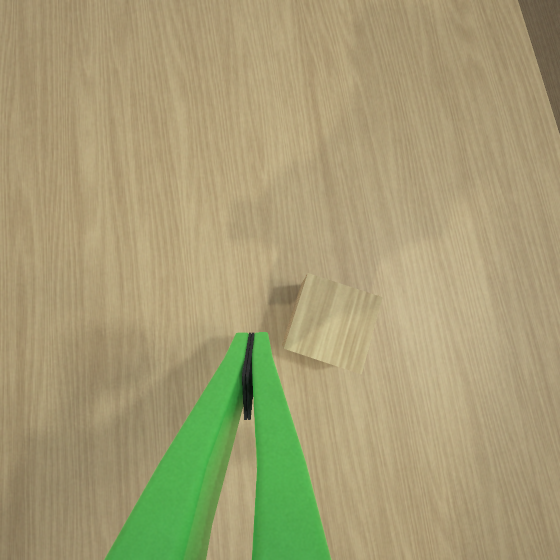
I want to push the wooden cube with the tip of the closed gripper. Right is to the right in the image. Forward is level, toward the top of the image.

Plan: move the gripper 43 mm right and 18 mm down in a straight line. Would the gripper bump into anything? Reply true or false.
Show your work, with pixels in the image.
Path of the gripper's tip: (252, 350) to (340, 347)
Height above the table: 41 mm to 23 mm
After 10 mm, a finger hits the wooden cube at (289, 350).
Answer: true
